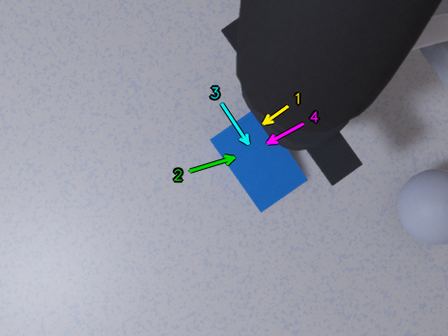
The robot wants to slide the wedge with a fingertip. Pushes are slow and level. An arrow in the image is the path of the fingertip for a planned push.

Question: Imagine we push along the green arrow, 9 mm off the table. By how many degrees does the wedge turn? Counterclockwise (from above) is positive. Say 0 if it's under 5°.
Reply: 0
